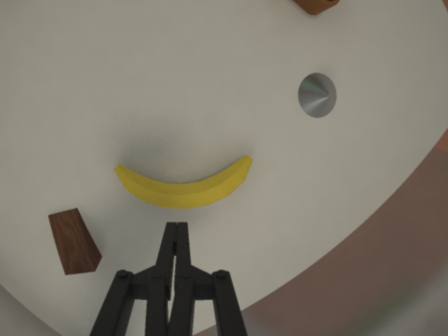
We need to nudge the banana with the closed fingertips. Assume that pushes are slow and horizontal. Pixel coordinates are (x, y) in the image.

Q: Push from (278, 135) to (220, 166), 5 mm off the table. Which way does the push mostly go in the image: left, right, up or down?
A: left

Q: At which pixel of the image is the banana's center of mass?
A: (184, 189)

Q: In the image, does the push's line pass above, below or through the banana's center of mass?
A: Through it

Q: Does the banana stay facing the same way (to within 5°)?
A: Yes
